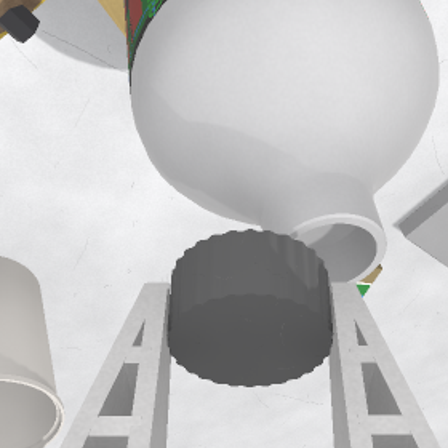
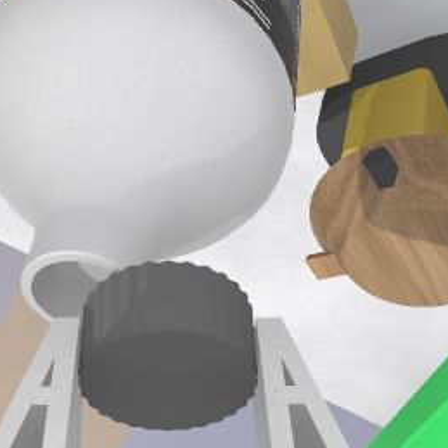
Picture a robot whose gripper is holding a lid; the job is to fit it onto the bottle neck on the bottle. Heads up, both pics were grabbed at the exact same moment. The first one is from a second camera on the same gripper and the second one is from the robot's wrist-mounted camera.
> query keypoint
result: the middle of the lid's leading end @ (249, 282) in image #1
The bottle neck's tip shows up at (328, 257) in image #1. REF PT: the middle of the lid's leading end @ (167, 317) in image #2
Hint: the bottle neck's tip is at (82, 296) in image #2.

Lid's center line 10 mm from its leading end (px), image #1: (250, 326)
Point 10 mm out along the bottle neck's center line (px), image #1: (340, 298)
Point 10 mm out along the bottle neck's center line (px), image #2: (71, 341)
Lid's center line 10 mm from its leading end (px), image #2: (167, 365)
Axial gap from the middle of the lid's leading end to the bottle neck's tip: 3.3 mm
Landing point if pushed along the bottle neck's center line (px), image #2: (170, 303)
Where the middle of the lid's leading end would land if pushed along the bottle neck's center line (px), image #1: (247, 268)
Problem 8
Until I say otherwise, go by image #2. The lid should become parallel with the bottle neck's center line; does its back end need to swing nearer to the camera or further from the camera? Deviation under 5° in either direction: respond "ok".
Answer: ok
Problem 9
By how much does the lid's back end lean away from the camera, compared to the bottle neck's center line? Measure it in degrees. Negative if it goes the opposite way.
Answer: -1
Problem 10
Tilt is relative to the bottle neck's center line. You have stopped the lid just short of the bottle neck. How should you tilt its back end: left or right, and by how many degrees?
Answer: Left, 8°
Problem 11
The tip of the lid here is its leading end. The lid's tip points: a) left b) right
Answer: a
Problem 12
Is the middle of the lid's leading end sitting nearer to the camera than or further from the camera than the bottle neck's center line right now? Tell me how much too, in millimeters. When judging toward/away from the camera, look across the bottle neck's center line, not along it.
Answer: 3.5 mm nearer
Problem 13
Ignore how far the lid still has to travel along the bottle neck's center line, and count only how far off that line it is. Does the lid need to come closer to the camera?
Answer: No.
